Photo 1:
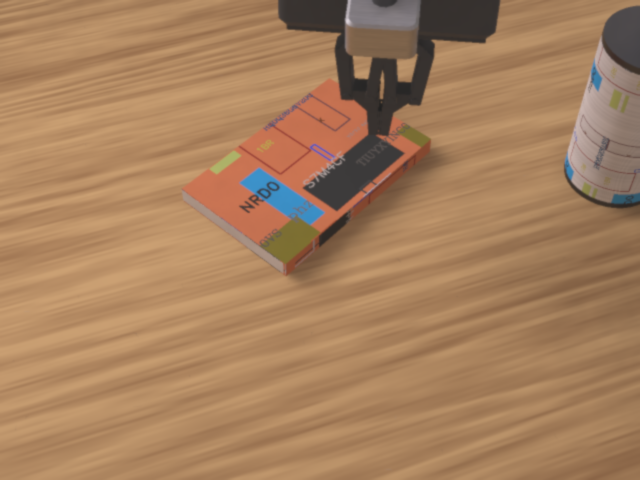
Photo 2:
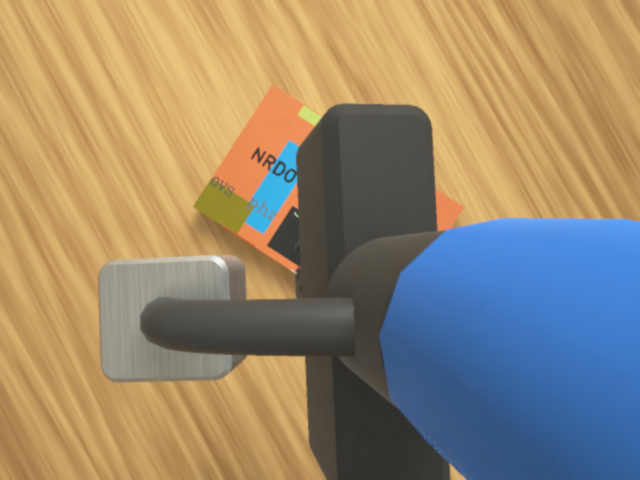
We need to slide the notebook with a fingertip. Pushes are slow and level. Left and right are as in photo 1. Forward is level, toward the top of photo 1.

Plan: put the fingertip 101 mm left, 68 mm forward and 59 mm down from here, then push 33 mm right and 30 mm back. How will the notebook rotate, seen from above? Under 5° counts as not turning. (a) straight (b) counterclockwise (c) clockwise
a
